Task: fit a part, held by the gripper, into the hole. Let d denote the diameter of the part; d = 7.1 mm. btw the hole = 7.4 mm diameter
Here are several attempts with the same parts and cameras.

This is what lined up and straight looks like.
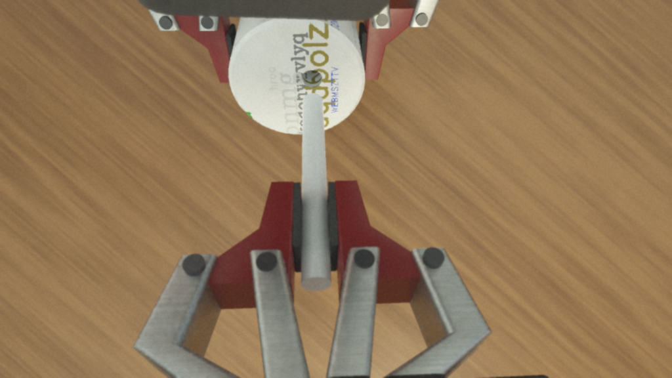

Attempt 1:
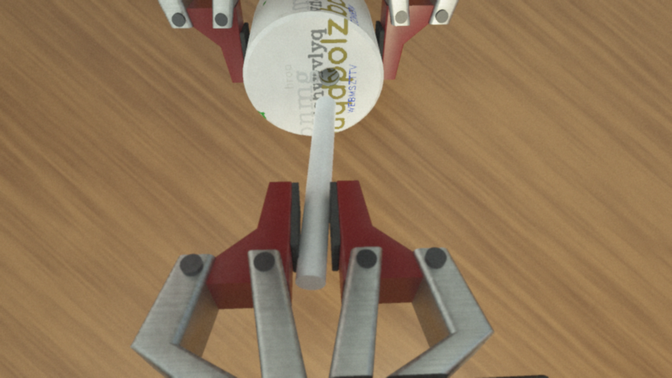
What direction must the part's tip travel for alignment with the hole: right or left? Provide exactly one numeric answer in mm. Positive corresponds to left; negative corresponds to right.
-1.9

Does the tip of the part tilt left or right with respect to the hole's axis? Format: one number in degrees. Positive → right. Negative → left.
5

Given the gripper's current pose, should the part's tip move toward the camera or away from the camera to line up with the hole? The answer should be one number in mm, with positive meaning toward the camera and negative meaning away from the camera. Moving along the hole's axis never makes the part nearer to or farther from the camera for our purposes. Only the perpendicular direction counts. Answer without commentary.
4.6

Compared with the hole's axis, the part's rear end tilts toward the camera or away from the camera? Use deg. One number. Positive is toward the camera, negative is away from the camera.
0

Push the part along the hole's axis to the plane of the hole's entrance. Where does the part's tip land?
x=325, y=89

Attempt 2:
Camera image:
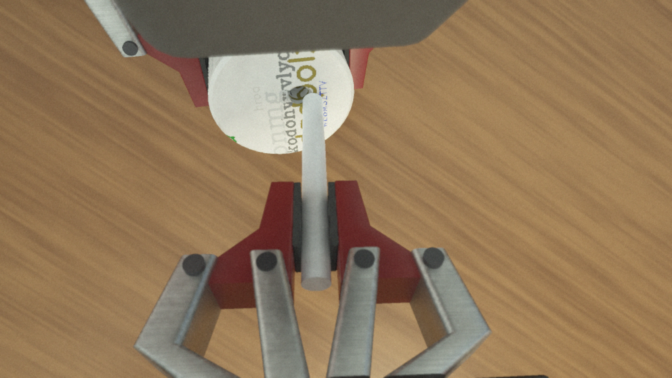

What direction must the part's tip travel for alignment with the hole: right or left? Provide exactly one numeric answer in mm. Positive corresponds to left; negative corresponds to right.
4.0

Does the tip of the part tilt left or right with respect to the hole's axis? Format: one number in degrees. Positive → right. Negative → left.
9

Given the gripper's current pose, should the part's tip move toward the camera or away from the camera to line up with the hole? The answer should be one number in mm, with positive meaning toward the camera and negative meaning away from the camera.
2.0

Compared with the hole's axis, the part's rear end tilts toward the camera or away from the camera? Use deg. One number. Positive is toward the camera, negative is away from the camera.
1

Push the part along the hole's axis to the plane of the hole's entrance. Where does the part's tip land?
x=311, y=98

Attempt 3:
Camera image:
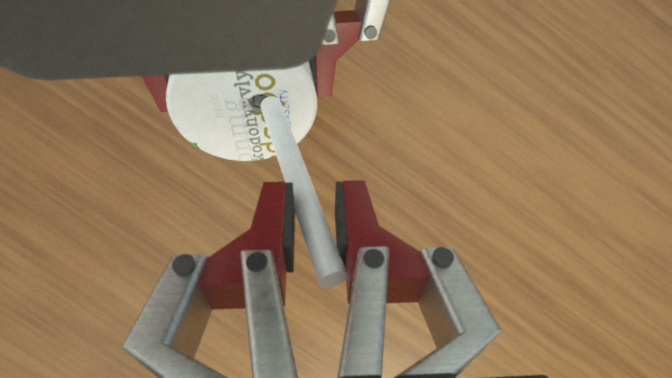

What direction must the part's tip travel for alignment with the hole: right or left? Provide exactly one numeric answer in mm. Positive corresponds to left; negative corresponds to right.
3.5

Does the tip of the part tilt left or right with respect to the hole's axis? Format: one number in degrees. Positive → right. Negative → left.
-9

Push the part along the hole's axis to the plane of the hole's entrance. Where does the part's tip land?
x=270, y=103

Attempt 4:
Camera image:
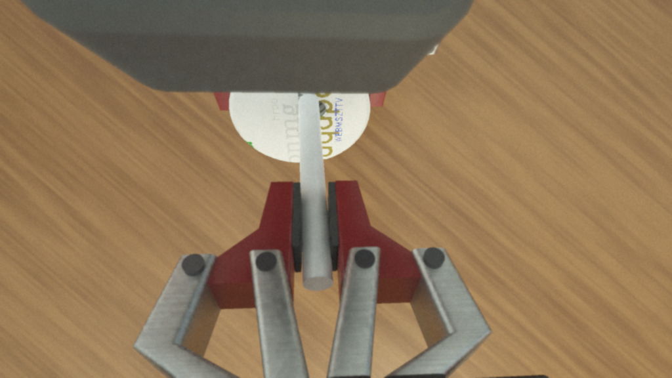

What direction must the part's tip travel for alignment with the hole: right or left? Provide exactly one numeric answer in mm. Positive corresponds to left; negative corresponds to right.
-2.6

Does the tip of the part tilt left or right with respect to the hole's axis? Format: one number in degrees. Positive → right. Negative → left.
-1

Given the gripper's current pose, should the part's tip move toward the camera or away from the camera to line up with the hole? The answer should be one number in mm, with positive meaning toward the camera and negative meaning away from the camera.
-4.2

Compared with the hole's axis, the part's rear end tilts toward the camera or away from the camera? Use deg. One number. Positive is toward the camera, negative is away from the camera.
0

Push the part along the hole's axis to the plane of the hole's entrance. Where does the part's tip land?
x=308, y=101

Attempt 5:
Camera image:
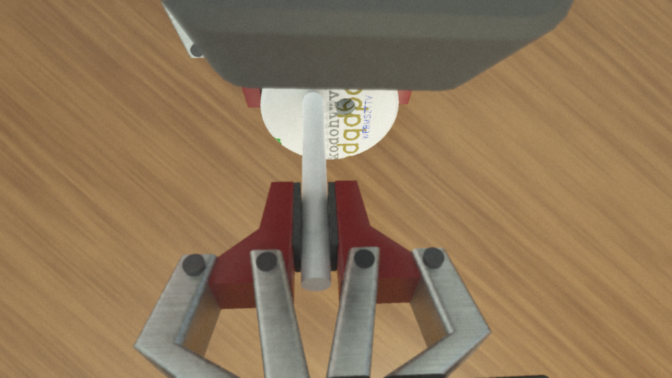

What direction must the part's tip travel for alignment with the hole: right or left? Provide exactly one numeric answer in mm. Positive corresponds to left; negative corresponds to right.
-11.4

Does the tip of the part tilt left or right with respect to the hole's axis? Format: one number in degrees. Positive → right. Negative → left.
0

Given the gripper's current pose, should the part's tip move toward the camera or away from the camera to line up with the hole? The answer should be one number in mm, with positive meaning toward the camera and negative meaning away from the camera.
-6.1

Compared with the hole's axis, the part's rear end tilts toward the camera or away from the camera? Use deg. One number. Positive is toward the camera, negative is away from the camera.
0

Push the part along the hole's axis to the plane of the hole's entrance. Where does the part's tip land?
x=313, y=96

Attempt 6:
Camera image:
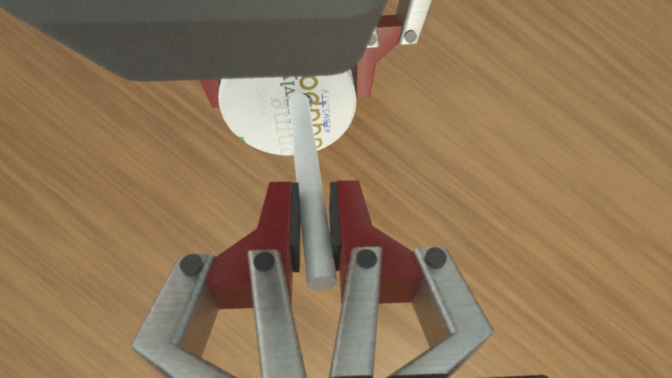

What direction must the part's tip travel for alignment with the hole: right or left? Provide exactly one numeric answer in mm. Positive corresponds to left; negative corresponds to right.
-1.6

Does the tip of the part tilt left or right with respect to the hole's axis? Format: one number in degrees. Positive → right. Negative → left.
-4

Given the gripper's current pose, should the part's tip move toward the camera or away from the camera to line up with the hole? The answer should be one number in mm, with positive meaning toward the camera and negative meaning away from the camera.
-5.2

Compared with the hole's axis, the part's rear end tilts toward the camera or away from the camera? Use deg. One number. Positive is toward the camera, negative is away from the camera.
0

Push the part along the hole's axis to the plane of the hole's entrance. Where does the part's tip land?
x=298, y=91

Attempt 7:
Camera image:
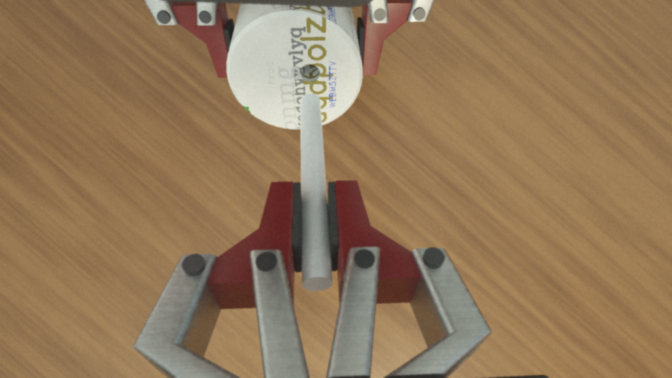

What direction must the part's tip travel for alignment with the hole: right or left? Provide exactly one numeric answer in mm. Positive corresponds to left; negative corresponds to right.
-0.1

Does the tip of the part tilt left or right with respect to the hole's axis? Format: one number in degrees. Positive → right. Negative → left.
-1

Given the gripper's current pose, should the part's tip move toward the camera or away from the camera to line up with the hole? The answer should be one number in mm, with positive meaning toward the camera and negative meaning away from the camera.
1.4

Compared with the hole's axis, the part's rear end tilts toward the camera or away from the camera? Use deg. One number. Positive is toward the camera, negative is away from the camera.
0

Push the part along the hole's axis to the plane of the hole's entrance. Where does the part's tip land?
x=310, y=77
